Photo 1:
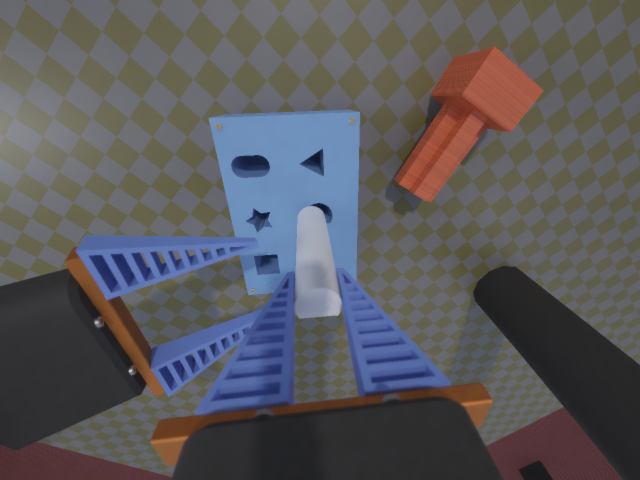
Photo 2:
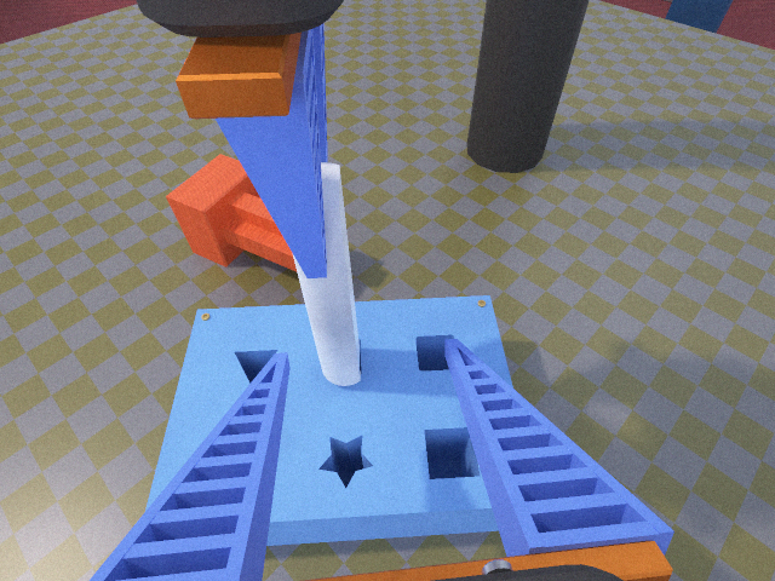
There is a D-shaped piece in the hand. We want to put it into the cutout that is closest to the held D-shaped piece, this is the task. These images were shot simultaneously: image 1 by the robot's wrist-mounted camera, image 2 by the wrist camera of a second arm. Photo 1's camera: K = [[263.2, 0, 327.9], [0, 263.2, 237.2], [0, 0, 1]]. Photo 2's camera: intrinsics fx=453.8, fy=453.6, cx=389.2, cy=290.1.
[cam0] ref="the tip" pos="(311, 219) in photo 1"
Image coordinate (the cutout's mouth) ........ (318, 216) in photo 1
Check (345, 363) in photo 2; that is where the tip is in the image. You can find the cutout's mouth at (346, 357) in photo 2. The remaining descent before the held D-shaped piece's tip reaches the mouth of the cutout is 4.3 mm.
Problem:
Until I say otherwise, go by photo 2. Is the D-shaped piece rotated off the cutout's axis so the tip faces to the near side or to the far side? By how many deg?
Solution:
0°
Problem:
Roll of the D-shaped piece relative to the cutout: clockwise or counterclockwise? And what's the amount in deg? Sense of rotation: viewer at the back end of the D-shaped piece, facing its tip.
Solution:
0°
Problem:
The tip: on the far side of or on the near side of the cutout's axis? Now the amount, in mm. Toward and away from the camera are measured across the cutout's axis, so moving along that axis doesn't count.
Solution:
Near side, 6 mm
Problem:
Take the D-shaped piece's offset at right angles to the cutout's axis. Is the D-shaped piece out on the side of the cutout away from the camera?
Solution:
No
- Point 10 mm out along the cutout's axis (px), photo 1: (319, 221)
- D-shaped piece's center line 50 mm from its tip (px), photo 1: (313, 250)
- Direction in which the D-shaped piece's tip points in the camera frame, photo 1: [-0.09, -0.47, 0.88]
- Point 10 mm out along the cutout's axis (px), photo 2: (344, 346)
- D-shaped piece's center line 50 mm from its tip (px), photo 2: (335, 297)
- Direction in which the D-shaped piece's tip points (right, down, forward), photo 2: [0.01, 0.62, 0.78]
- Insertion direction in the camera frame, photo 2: [0.00, 0.63, 0.78]
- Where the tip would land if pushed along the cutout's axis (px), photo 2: (346, 368)
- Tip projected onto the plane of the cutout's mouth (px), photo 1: (311, 217)
